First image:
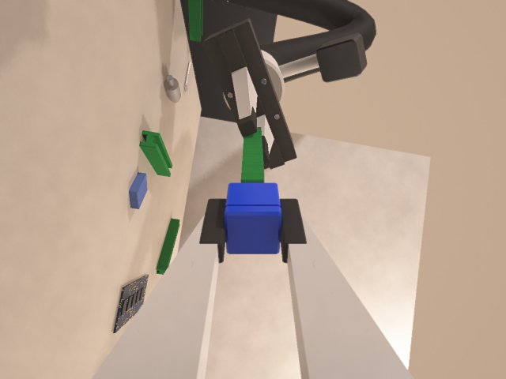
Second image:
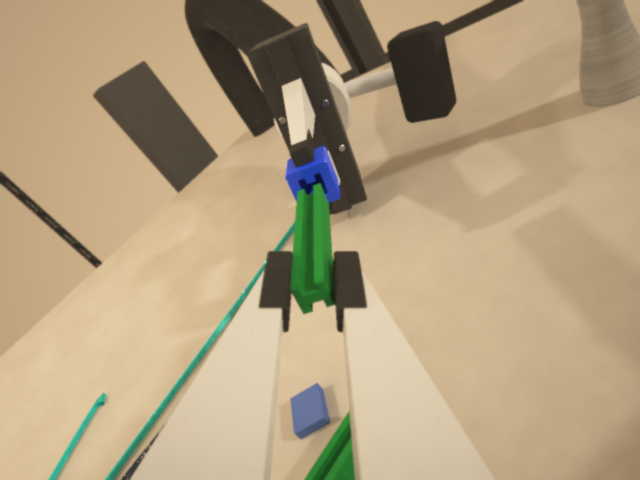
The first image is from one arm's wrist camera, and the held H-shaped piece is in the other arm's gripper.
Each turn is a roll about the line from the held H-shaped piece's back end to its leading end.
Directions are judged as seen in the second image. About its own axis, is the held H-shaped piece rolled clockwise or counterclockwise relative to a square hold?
Counterclockwise
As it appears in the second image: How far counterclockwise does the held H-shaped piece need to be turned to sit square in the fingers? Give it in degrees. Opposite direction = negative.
-22
